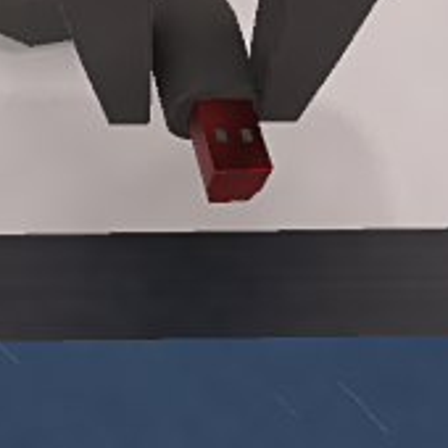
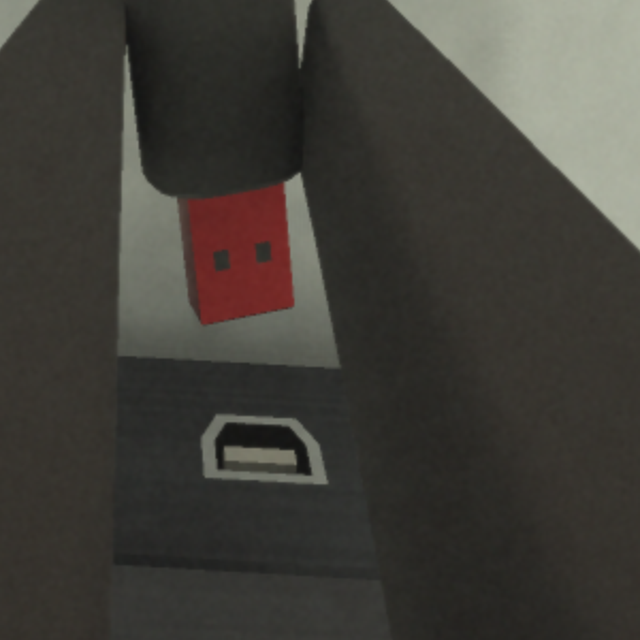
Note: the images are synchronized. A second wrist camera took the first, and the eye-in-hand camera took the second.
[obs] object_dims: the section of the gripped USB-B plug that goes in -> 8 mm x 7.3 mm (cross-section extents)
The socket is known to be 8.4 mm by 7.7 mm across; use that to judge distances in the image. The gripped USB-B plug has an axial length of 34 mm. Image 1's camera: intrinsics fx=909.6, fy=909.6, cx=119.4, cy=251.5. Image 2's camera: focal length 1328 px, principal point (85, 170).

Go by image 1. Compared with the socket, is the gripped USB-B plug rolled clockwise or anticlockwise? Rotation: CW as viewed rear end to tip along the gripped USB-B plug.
Anticlockwise
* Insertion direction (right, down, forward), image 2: [-0.04, 0.92, 0.39]
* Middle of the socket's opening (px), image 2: (261, 448)
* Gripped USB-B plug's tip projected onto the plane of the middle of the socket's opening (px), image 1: (244, 292)
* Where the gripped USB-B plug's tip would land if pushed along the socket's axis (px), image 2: (221, 447)
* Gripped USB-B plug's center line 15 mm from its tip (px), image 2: (220, 135)
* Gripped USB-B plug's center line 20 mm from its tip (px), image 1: (202, 71)

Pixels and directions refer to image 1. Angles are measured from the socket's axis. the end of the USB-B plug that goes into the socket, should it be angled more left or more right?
left
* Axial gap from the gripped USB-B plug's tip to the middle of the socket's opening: 15.1 mm
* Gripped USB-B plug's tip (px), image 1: (236, 187)
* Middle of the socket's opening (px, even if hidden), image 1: (273, 292)

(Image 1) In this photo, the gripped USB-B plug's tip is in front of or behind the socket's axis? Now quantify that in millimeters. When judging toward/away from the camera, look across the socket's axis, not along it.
0.7 mm in front

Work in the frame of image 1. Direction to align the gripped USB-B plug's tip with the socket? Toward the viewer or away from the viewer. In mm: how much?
0.7 mm away
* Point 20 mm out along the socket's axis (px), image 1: (260, 156)
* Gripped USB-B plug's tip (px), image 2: (236, 299)
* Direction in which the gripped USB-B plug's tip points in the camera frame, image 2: [0.13, 0.92, 0.36]

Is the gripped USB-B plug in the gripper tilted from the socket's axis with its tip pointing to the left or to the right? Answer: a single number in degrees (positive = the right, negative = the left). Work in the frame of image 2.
10

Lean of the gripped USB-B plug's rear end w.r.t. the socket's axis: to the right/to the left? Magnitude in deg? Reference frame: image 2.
10° left
